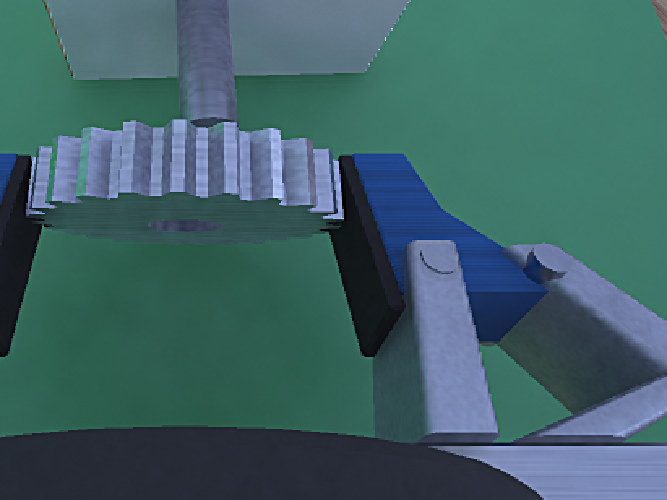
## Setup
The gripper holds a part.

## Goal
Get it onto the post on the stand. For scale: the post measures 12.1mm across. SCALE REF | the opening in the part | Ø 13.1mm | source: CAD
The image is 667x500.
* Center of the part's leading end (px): (185, 173)
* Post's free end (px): (209, 130)
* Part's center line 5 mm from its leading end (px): (185, 200)
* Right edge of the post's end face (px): (239, 129)
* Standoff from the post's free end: 11.2 mm
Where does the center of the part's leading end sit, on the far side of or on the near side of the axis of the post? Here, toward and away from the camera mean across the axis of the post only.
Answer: Near side
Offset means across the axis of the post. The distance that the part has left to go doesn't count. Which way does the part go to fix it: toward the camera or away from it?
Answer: Away from the camera, 5.9 mm.
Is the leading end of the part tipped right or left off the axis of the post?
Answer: Right
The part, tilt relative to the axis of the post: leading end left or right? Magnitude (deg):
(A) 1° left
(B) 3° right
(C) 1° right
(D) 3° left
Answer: B
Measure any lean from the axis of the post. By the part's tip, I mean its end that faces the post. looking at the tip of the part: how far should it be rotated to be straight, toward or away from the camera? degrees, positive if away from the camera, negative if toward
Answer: +5°
